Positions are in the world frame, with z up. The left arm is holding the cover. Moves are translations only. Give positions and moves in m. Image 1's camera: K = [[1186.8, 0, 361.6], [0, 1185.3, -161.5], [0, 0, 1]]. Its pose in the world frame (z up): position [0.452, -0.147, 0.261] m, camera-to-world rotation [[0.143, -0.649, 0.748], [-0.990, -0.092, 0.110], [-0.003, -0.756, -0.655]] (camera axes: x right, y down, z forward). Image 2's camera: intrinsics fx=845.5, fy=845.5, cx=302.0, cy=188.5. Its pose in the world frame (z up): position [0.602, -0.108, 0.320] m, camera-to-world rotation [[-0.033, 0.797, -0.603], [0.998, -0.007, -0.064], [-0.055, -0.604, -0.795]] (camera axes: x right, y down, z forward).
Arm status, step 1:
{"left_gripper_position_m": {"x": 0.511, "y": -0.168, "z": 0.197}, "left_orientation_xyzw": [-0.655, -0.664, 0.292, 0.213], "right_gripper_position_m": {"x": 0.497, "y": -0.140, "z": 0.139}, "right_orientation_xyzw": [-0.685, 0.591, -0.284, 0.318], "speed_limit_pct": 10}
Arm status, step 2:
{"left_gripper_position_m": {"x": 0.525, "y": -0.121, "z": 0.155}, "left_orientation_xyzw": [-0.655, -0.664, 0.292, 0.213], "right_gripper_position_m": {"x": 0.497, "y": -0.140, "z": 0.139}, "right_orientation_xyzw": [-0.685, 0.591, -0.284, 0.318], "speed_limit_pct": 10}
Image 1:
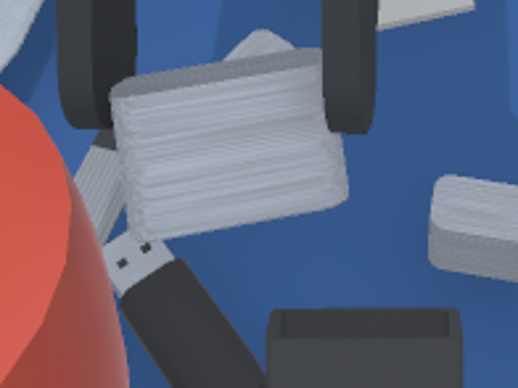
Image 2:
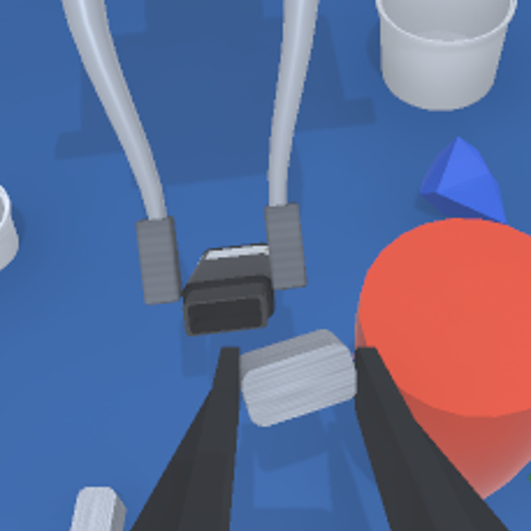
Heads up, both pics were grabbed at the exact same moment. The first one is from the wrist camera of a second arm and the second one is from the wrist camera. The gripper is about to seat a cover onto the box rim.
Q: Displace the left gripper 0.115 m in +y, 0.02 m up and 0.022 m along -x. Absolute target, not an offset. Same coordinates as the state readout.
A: {"x": 0.503, "y": -0.006, "z": 0.175}
